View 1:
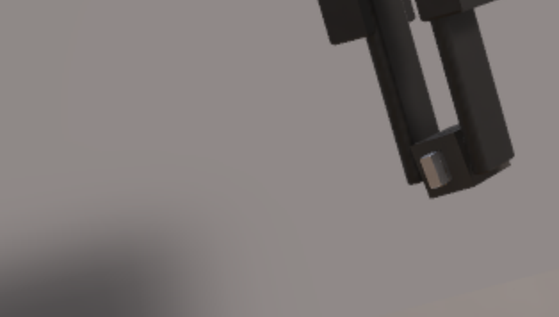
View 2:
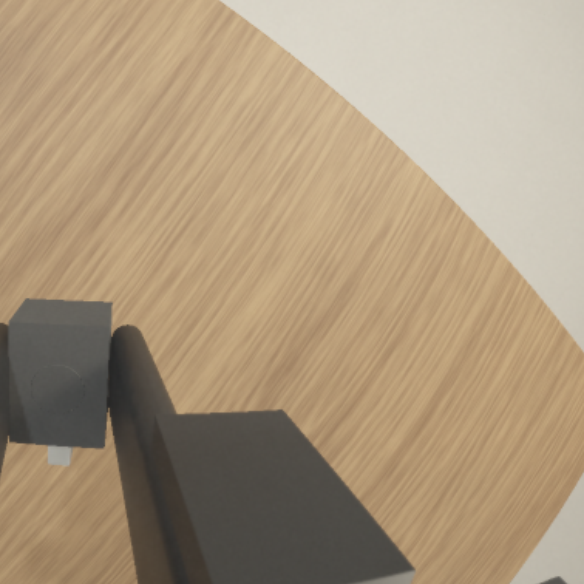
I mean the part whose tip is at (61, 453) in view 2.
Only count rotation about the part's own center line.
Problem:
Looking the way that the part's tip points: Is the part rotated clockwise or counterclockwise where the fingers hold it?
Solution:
clockwise

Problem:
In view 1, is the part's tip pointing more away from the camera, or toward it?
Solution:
toward

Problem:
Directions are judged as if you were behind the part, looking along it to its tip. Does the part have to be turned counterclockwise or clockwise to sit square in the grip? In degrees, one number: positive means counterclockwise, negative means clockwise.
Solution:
6

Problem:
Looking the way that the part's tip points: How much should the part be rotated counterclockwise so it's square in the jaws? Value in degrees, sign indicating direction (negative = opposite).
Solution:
6
